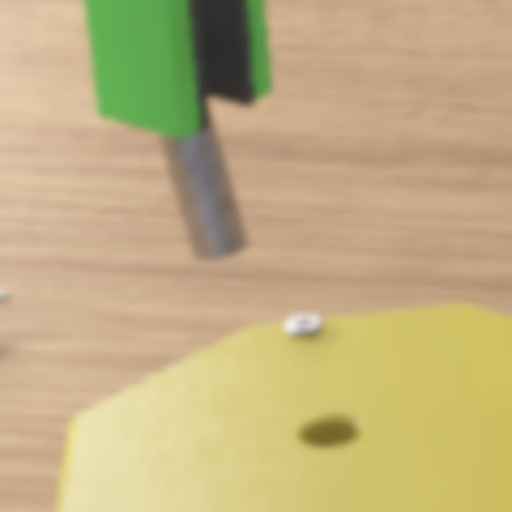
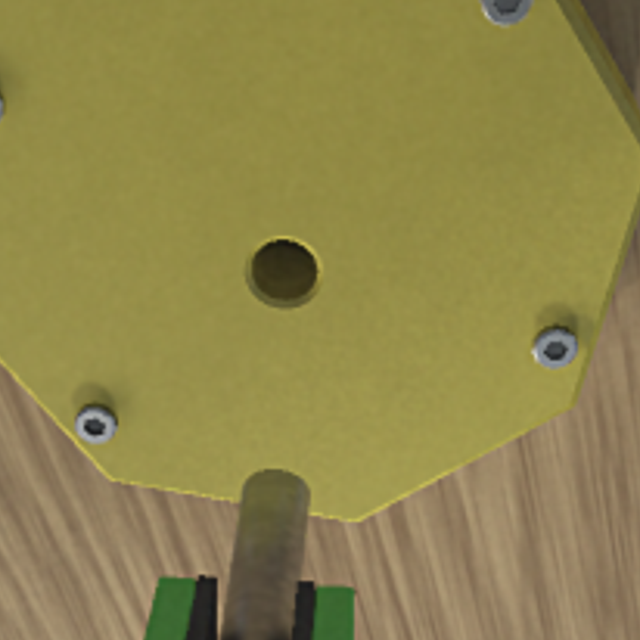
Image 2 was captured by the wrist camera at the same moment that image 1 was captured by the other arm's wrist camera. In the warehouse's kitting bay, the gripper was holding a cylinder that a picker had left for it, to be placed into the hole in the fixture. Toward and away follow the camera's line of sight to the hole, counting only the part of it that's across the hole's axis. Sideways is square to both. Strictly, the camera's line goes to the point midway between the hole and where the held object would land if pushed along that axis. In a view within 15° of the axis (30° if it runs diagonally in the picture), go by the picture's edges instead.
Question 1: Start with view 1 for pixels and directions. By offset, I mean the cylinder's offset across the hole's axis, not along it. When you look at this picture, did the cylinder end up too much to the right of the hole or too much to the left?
left
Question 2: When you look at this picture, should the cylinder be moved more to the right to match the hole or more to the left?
right
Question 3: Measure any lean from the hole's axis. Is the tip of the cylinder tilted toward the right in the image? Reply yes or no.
yes
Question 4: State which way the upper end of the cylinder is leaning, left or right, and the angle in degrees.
Left, 7.0 degrees
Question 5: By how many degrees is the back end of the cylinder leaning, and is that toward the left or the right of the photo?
7.0°, toward the left.
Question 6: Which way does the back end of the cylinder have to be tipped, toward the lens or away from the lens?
Toward the lens
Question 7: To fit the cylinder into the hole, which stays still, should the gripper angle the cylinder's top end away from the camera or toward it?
Angle the top end 7.3 degrees toward the camera.
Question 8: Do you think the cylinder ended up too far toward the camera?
No
